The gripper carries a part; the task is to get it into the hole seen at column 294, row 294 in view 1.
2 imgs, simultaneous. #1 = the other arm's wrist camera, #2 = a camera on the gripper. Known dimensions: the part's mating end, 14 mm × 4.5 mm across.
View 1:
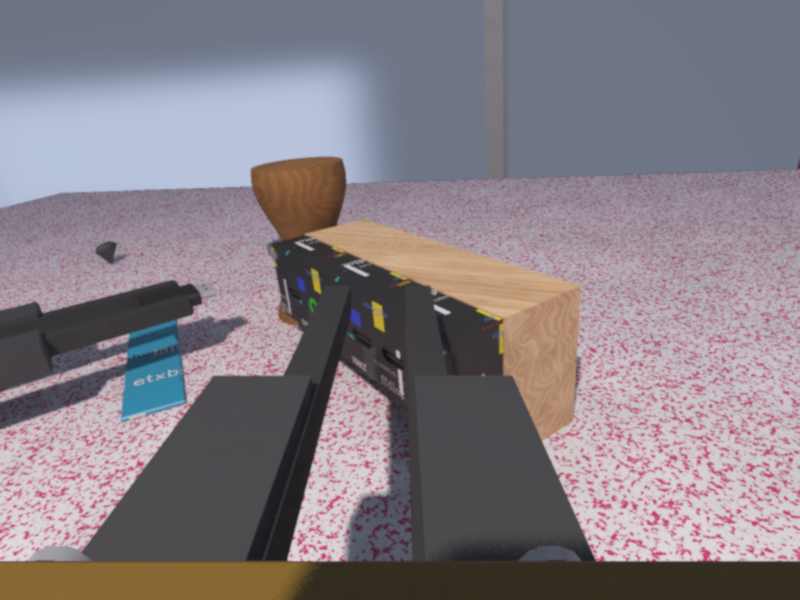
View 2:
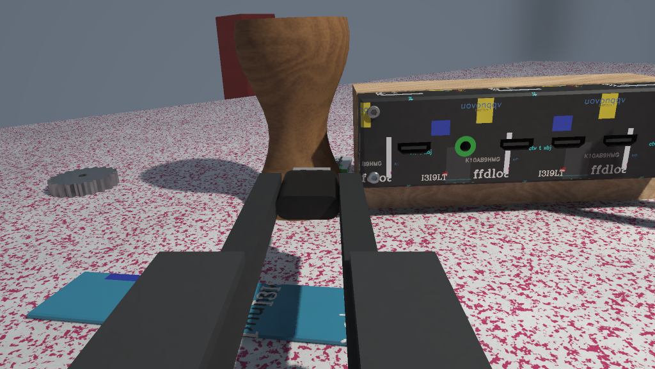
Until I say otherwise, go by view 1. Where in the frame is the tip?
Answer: (213, 288)
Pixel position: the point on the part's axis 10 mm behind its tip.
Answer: (195, 293)
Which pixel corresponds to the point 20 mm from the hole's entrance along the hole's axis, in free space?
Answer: (257, 305)
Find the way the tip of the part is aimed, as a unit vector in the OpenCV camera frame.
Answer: [0.82, -0.29, 0.50]
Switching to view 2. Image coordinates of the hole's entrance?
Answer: (414, 148)
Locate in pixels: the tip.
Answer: (312, 172)
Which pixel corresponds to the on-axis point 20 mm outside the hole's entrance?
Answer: (423, 160)
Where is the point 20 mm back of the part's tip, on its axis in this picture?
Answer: (309, 190)
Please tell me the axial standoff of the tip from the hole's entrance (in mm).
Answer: 29.2
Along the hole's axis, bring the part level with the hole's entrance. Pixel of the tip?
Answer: (314, 153)
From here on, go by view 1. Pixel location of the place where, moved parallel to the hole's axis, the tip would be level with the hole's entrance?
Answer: (263, 274)
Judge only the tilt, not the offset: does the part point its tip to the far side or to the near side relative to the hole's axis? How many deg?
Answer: 0.0 degrees
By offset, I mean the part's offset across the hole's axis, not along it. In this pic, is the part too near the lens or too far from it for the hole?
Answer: Too far
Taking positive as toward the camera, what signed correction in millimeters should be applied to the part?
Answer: +41.8 mm
